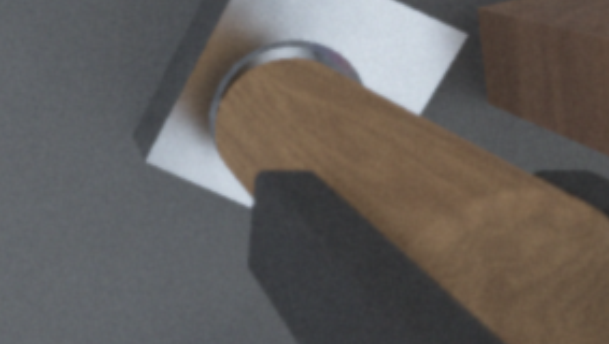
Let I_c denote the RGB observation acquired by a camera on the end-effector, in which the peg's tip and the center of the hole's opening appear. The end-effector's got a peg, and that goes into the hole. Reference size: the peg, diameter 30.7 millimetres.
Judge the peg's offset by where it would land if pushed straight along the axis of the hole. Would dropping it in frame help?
Yes
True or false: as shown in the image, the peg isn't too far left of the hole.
False
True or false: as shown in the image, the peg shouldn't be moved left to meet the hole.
True
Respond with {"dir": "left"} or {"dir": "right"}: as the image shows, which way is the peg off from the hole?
{"dir": "left"}
